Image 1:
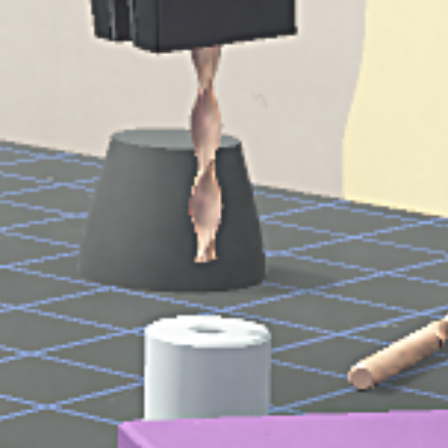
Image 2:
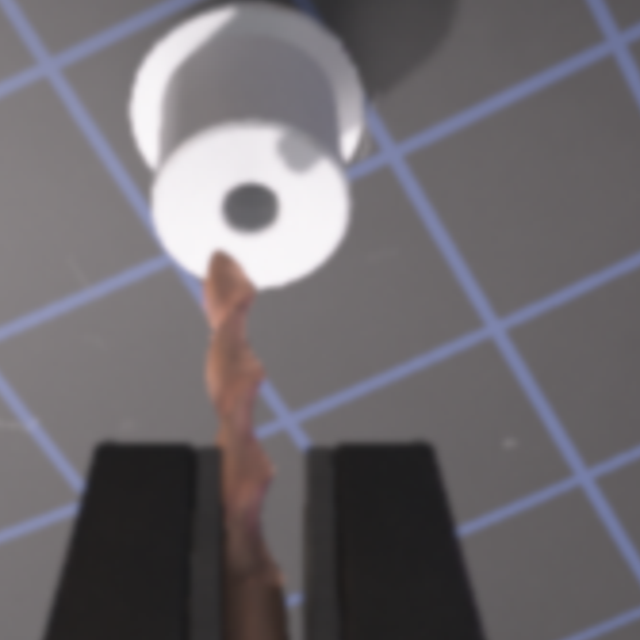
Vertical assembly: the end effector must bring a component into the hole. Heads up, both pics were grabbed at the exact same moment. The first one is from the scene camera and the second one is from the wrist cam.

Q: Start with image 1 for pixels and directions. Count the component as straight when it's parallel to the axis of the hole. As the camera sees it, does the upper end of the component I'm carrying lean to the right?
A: No
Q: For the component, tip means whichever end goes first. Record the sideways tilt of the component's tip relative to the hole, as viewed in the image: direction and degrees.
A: Right, 2°
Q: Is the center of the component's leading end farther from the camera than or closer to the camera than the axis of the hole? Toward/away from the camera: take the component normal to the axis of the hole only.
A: Farther
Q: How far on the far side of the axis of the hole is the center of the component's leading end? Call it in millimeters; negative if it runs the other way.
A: 1.5
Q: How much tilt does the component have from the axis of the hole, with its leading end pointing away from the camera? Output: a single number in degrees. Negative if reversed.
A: 3
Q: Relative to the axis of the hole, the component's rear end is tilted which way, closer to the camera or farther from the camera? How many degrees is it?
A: 3 degrees closer
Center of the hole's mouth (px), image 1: (209, 329)
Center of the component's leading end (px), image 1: (205, 258)
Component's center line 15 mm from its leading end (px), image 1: (205, 117)
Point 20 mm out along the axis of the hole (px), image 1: (215, 140)
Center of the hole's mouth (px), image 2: (251, 209)
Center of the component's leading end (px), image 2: (229, 266)
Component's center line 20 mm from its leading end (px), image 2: (243, 475)
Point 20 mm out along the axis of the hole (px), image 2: (259, 383)
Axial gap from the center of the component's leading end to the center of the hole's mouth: 7.2 mm
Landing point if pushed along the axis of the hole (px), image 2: (228, 209)
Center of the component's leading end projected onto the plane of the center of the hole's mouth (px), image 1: (203, 326)
